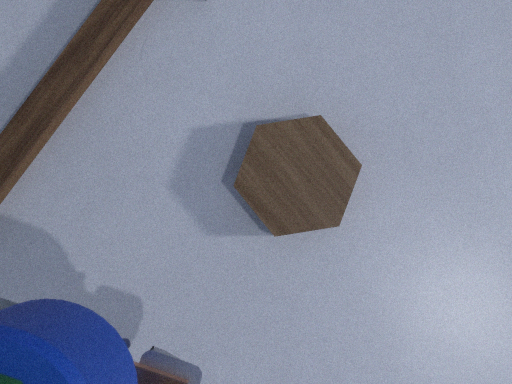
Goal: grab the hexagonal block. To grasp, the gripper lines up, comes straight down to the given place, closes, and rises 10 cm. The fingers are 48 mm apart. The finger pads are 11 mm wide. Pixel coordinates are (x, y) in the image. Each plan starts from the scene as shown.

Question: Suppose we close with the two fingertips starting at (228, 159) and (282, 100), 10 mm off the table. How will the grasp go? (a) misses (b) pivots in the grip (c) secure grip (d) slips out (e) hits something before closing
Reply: d

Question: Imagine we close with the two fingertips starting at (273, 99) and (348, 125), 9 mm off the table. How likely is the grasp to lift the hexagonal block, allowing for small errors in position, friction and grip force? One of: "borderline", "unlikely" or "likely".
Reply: unlikely
